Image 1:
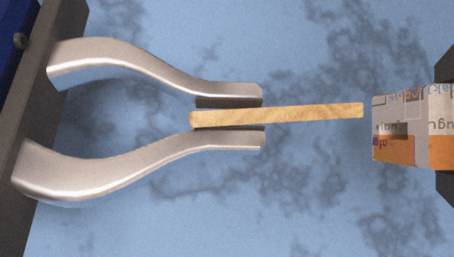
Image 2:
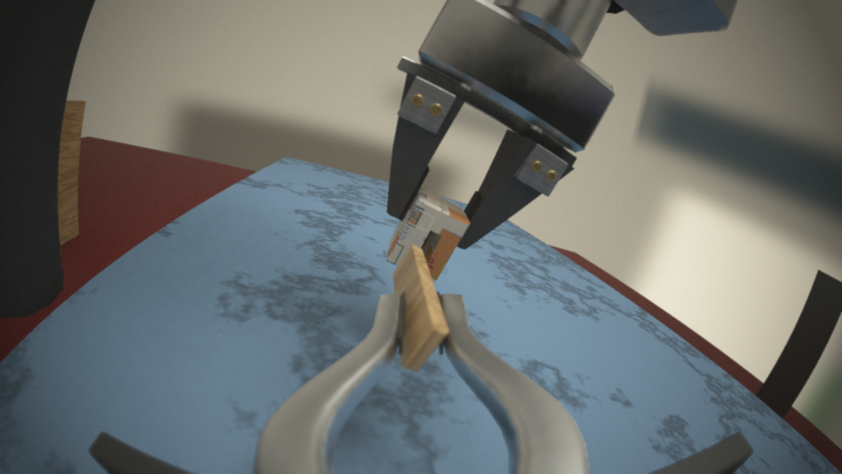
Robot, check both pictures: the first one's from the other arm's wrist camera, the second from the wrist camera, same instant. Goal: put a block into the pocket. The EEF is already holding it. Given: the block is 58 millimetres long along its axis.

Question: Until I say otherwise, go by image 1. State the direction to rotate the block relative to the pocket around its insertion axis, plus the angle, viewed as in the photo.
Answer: counterclockwise, 5°
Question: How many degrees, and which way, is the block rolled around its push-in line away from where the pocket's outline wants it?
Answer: 5° clockwise.
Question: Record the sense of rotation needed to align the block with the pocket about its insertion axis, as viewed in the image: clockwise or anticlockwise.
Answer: anticlockwise
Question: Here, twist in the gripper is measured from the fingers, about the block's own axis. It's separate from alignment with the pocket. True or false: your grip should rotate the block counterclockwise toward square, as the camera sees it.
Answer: True
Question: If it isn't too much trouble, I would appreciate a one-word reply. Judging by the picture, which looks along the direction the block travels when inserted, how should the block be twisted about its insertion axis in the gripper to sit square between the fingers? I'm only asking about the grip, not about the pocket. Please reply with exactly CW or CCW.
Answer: CCW
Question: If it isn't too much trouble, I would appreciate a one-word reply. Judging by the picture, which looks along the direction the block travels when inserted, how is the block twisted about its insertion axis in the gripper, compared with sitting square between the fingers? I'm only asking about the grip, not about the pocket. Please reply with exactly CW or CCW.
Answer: CW
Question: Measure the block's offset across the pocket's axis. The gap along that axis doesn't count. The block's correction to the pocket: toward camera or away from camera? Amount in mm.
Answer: Toward camera, 4.7 mm.
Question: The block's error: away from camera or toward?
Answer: Away from the camera.
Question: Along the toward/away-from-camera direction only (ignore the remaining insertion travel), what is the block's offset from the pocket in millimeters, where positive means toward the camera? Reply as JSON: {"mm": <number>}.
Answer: {"mm": -4.7}
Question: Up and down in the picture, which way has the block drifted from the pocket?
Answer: Up
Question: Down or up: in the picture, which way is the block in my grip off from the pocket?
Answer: up
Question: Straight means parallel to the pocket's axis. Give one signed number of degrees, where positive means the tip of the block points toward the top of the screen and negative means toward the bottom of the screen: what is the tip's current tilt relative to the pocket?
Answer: 3
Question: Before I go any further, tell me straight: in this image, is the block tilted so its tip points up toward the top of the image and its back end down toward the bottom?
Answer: Yes
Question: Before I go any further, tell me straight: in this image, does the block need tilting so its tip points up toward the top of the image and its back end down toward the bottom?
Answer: No
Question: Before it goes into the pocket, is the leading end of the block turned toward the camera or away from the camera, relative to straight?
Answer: away
